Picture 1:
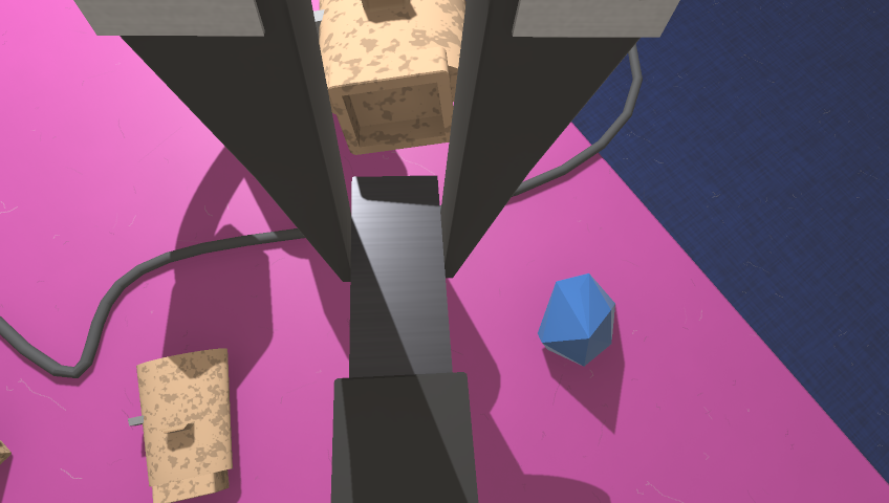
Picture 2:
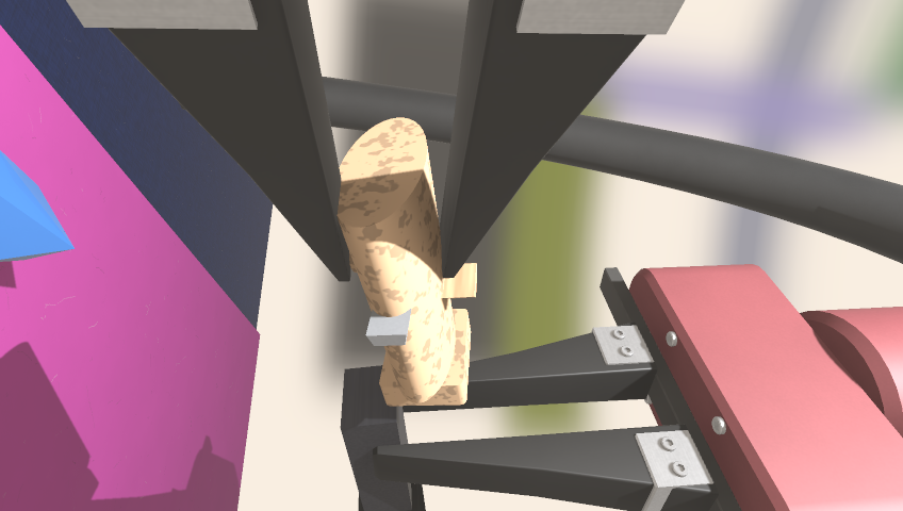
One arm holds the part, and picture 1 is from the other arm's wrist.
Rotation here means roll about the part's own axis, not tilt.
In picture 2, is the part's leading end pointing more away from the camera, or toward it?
Away
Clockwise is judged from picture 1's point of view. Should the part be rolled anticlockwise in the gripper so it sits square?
No
